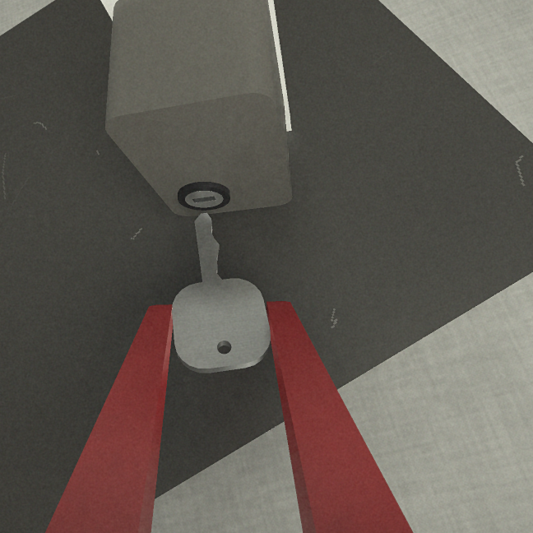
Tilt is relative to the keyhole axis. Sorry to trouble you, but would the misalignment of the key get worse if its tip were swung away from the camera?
Yes
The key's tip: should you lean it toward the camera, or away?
toward
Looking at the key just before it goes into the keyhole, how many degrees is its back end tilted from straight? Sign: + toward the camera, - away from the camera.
+16.0°
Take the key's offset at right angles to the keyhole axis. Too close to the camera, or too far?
Too far.
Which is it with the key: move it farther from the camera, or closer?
Move it closer to the camera, 2 mm.
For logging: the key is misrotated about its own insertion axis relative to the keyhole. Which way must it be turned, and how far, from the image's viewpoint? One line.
counterclockwise 13.1 degrees
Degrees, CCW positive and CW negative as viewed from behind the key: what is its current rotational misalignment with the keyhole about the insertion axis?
-13.1°
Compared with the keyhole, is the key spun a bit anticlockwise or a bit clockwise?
clockwise
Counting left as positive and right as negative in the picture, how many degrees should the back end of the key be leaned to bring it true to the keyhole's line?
6.0°
